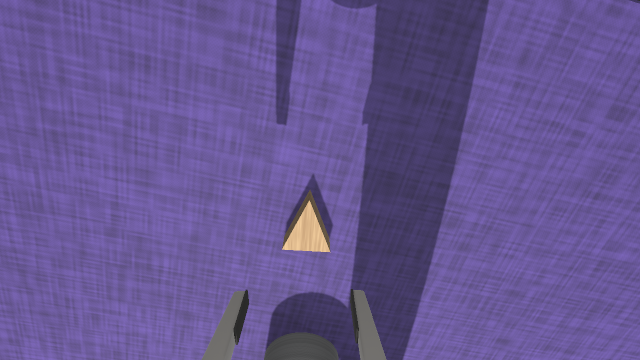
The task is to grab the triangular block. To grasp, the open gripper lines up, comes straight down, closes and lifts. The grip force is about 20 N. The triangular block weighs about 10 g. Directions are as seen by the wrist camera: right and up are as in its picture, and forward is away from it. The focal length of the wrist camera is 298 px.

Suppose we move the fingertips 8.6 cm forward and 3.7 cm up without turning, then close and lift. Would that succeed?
Yes.

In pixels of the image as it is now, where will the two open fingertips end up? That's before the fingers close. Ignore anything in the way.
(274, 209) and (339, 208)

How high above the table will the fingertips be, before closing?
0.5 cm
